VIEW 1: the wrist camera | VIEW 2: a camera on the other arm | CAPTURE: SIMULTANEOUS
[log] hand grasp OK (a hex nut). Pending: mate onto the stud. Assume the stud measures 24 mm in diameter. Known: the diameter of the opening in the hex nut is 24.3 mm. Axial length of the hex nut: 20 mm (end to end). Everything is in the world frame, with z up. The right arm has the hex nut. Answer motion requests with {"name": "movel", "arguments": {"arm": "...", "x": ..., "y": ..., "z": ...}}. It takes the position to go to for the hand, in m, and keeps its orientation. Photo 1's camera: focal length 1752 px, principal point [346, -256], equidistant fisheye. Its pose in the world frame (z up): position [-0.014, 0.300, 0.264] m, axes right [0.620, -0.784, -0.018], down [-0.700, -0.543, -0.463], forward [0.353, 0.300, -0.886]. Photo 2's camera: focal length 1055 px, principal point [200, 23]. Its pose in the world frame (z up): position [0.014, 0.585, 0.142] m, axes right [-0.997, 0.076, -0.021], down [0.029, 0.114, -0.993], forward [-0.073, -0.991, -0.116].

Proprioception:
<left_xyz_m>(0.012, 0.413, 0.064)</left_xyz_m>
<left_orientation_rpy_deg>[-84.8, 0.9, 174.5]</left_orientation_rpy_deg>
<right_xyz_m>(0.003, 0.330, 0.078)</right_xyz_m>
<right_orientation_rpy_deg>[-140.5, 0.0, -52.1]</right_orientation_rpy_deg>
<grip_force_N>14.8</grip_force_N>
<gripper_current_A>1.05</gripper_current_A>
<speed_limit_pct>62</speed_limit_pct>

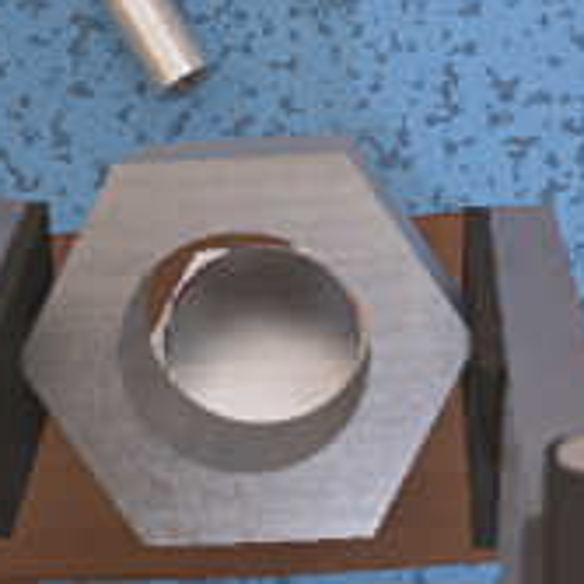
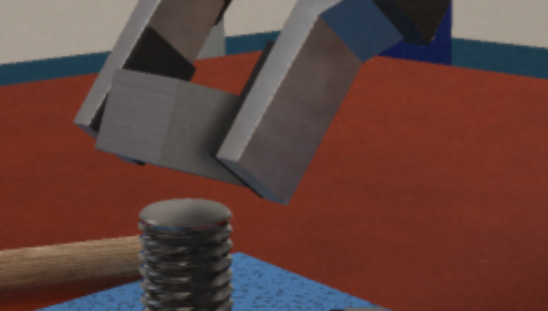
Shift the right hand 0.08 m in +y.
{"name": "movel", "arguments": {"arm": "right", "x": 0.003, "y": 0.410, "z": 0.078}}
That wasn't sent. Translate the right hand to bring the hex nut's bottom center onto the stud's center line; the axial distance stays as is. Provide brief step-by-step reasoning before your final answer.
Now at (0.003, 0.330, 0.078)
Move by (-0.001, -0.001, 0.000)
x: 0.003 - 0.001 = 0.002
y: 0.330 - 0.001 = 0.329
z: 0.078 + 0.000 = 0.078
Answer: {"name": "movel", "arguments": {"arm": "right", "x": 0.002, "y": 0.329, "z": 0.078}}
